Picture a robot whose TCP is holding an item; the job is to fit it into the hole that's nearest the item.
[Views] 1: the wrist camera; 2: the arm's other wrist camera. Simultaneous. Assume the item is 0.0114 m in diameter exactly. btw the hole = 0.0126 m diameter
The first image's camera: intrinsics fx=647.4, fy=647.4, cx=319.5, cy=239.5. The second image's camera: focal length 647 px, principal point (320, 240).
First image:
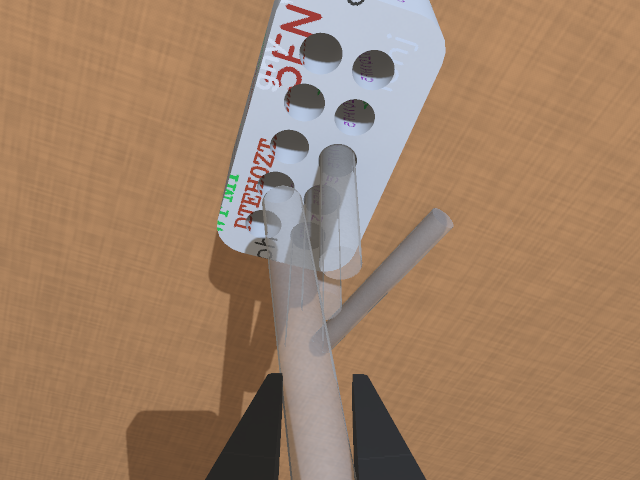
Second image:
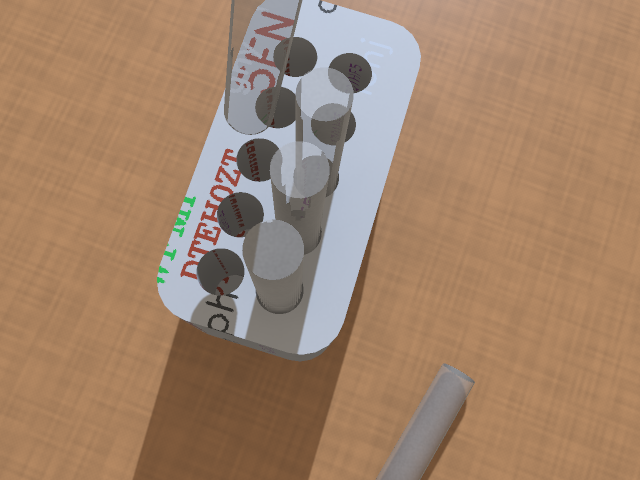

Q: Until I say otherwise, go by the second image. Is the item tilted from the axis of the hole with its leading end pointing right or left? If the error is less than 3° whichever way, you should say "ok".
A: left
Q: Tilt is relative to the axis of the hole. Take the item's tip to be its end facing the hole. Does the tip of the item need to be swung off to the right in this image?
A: Yes.
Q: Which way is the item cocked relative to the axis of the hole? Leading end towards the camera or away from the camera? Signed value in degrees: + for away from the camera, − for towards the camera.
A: 0
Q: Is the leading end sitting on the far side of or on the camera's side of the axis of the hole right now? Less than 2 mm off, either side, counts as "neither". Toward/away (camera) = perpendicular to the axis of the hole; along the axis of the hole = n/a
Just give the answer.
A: neither
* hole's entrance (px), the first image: (289, 147)
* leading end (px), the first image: (282, 201)
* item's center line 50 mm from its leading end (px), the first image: (300, 324)
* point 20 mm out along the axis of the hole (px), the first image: (286, 181)
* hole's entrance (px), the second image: (259, 159)
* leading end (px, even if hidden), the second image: (248, 113)
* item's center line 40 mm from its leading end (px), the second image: (264, 12)
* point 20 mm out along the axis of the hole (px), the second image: (255, 131)
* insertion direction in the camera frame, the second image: [-0.04, 0.22, 0.97]
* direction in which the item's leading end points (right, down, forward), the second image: [-0.17, 0.24, 0.96]
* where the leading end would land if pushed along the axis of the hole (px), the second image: (256, 159)
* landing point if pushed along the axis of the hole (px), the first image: (287, 146)
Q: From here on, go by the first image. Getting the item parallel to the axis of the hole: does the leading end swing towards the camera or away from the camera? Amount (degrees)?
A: towards, 2°
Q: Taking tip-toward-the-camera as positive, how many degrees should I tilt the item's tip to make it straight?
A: 2 degrees
